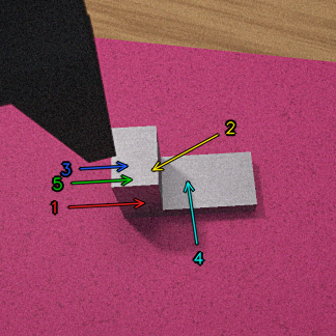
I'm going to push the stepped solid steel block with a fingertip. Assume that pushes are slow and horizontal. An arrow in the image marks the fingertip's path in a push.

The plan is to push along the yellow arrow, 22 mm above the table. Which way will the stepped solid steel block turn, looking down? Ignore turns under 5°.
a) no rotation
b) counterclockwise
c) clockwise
b
